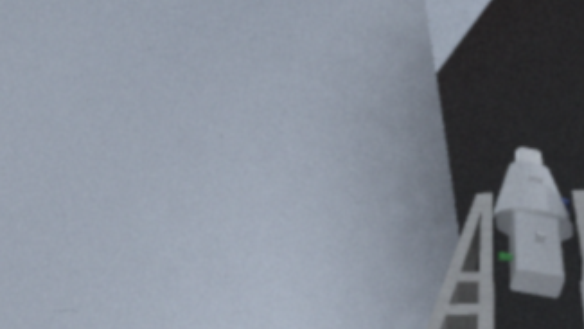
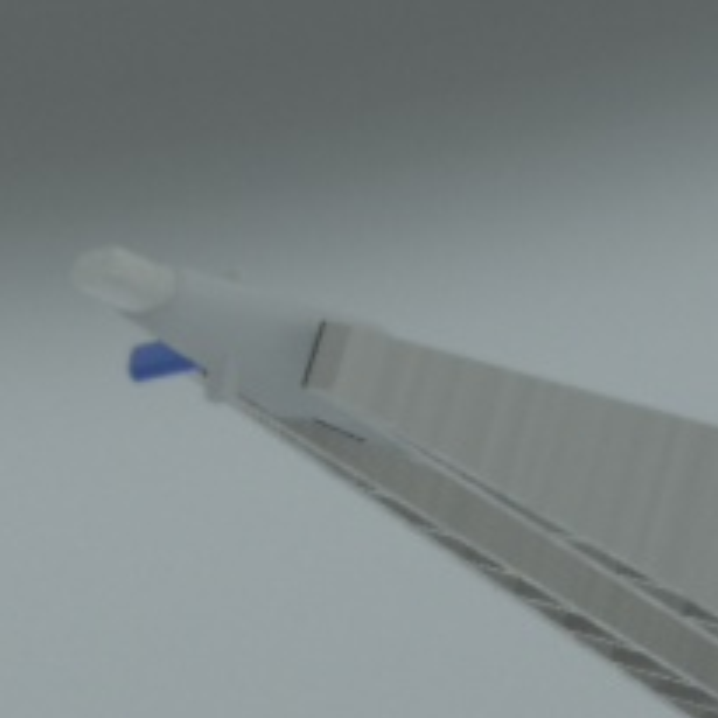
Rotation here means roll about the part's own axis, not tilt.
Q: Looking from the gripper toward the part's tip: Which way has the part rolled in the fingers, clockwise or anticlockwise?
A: Clockwise

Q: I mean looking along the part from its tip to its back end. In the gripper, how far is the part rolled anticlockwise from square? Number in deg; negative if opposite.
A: +15

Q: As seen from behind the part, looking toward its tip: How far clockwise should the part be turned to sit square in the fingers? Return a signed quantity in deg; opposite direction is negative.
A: -15

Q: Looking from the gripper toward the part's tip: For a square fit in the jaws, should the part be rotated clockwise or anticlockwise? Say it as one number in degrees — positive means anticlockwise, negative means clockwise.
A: +15
